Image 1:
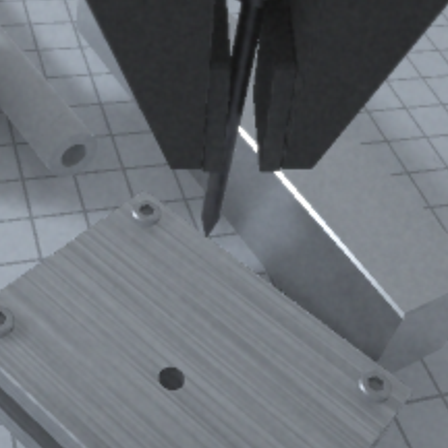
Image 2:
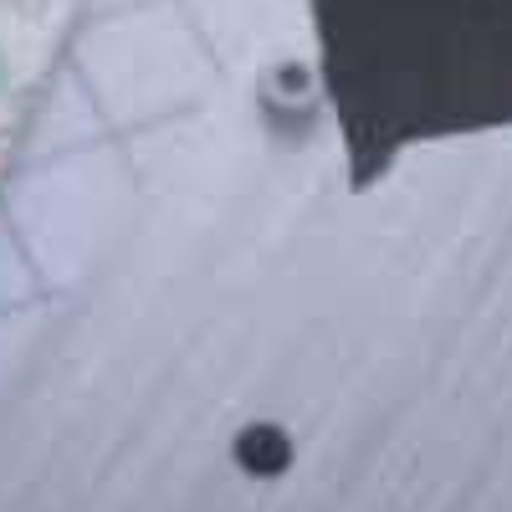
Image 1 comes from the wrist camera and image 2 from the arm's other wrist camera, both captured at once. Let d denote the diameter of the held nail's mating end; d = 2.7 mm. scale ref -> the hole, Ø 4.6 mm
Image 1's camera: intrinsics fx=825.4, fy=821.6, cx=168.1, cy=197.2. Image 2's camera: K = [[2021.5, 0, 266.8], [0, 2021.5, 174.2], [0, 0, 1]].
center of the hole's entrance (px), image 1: (171, 378)
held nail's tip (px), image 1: (206, 236)
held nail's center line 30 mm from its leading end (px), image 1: (243, 51)
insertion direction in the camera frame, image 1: [-0.14, 0.68, 0.72]
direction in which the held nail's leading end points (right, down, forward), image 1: [-0.11, 0.73, 0.67]
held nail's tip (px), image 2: (353, 193)
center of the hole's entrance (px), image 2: (263, 450)
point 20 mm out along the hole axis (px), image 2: (308, 332)
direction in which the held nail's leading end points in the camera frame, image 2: [-0.21, 0.53, 0.83]
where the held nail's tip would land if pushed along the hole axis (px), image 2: (260, 444)
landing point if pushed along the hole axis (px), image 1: (168, 379)
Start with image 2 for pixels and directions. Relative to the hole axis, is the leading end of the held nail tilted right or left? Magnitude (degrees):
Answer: Unclear from this view: somewhere between 16.0° left and 12.0° right. A closer look or another angle would help.
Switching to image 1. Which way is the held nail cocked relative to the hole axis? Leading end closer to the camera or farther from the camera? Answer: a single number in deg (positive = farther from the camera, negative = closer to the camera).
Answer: -3.4
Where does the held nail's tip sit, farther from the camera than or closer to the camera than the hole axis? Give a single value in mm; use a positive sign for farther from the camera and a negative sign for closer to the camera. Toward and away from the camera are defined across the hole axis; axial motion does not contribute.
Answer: -0.3
